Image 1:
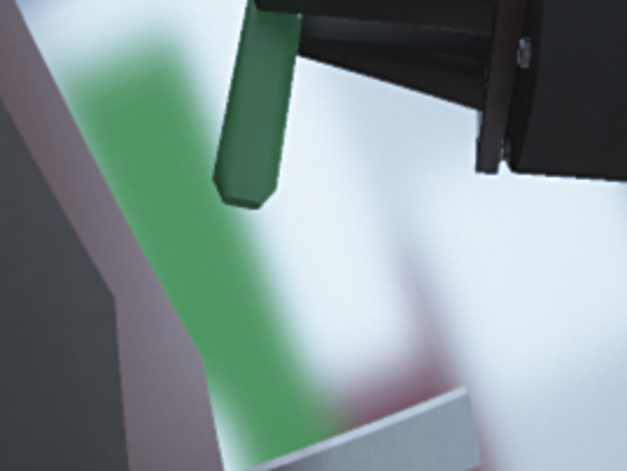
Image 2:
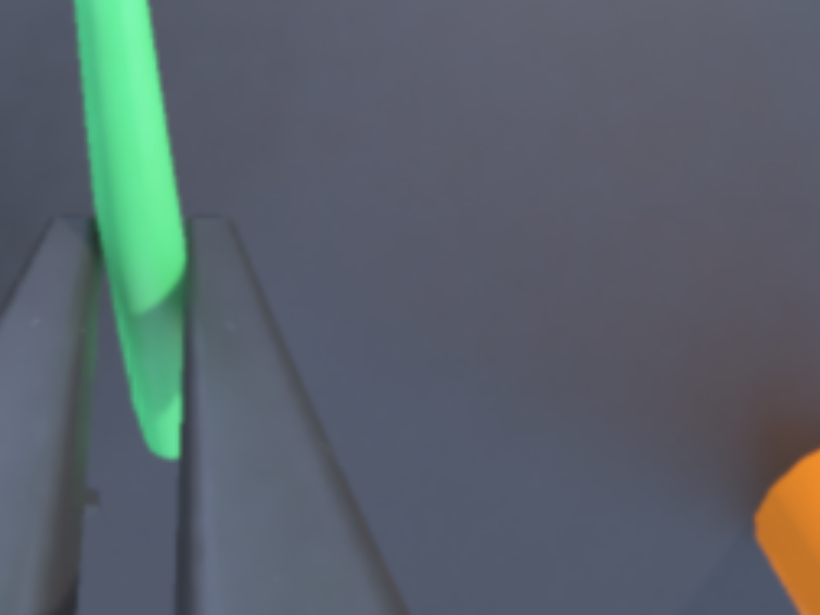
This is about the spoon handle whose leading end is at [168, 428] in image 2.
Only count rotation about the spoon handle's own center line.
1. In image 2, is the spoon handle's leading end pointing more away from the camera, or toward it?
Away
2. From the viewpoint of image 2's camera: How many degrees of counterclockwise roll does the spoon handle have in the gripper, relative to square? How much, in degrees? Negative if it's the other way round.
19
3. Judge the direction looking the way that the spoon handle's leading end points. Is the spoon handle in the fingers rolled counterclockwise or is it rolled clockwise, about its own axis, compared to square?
Counterclockwise
